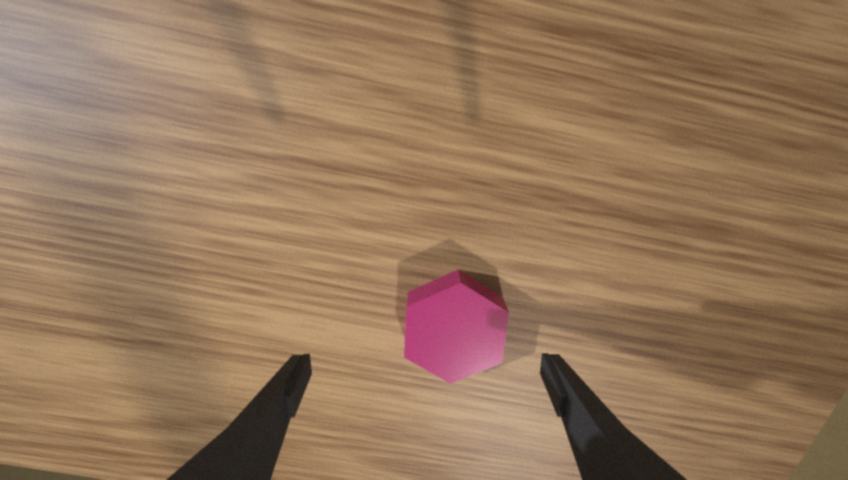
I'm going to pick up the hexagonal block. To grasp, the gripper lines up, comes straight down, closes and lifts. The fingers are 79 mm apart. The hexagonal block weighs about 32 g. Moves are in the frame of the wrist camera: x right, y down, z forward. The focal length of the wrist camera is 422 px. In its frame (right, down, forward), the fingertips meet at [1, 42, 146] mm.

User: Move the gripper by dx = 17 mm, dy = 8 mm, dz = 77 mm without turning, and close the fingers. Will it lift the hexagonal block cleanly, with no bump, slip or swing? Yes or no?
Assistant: Yes

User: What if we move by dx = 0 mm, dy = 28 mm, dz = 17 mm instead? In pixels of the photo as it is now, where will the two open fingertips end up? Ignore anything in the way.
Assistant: [323, 423] and [528, 423]
